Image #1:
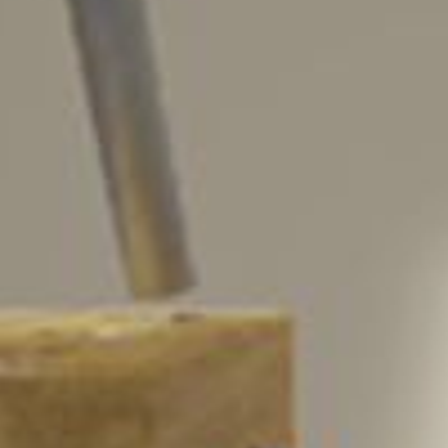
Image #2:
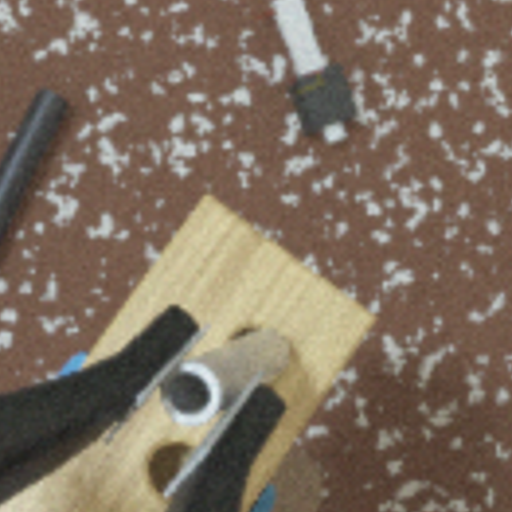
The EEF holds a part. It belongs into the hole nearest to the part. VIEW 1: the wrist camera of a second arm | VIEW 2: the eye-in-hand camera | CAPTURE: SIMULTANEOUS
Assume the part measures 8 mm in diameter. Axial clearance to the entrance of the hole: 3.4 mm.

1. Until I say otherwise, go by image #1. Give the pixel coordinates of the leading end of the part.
[163, 287]
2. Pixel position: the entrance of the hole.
[150, 317]
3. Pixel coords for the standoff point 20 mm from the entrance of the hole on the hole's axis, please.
[146, 140]
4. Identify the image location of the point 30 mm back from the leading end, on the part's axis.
[110, 24]
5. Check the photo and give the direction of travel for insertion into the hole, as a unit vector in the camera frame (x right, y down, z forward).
[0.00, 1.00, 0.09]
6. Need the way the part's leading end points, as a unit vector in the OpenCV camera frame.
[0.09, 0.91, 0.41]
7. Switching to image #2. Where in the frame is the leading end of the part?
[267, 352]
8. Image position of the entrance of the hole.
[255, 354]
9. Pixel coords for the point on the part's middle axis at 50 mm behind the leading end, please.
[190, 393]
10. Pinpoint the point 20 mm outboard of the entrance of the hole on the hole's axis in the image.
[263, 340]
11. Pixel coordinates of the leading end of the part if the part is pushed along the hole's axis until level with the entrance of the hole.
[265, 354]
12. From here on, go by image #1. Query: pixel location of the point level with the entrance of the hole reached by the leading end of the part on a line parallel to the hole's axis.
[164, 316]
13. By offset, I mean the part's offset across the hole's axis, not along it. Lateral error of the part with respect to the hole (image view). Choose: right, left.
Right
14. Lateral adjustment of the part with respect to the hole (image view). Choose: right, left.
Left
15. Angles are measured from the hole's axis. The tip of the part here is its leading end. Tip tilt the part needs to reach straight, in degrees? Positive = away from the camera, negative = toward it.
-17.3°
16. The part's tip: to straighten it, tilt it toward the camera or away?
Toward, by 17.3°.
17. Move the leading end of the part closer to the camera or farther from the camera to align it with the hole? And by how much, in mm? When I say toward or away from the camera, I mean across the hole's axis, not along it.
Closer, 1 mm
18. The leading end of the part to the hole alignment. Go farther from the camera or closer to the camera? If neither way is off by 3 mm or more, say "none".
none
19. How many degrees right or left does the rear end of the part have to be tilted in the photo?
9.5° right.
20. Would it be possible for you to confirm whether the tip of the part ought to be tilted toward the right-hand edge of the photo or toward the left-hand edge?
It ought to be tilted toward the left-hand edge.
